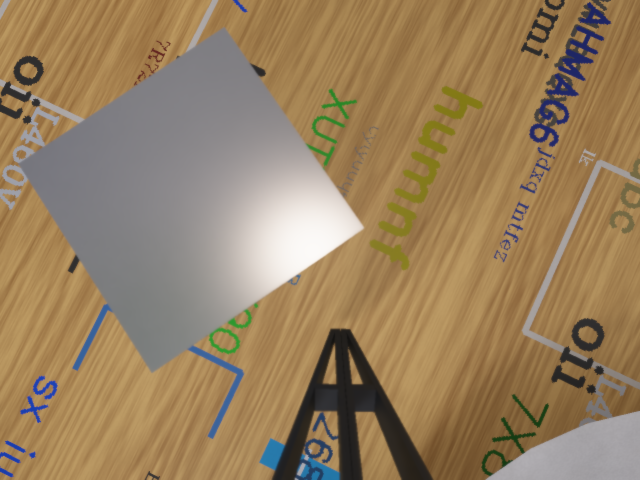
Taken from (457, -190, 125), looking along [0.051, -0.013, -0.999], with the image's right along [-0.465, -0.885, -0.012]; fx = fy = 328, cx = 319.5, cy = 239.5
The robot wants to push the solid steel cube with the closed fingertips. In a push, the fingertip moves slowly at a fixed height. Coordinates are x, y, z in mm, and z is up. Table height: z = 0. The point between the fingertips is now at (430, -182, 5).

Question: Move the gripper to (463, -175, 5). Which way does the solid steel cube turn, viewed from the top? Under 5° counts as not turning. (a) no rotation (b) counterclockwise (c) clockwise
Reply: a

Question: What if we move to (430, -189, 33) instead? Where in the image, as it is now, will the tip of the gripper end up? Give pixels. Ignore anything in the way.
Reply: (367, 345)
